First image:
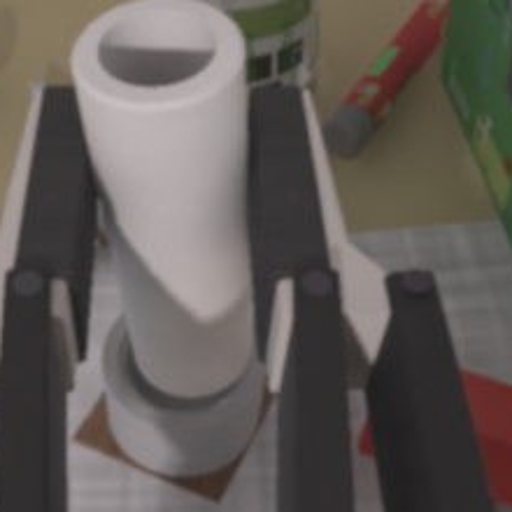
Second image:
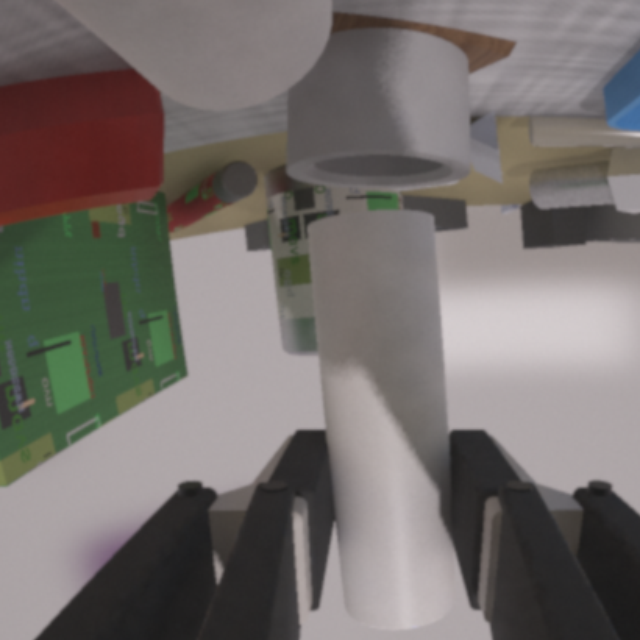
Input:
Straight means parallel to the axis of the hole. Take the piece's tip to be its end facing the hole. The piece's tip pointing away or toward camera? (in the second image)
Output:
away
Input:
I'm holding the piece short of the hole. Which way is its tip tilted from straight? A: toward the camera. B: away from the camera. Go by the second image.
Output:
B
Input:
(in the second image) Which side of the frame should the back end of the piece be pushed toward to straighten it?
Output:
Left
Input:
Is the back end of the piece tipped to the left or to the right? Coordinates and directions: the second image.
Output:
right
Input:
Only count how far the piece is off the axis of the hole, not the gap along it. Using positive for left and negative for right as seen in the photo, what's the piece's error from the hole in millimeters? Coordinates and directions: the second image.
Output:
+2 mm
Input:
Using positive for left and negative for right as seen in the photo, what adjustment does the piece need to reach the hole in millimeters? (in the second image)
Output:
-2 mm
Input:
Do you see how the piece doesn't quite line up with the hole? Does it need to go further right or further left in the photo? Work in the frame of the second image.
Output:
It needs to go further right.
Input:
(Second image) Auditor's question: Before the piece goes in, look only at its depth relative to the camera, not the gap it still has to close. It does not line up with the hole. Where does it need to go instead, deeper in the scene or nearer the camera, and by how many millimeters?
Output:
Deeper in the scene, 5 mm
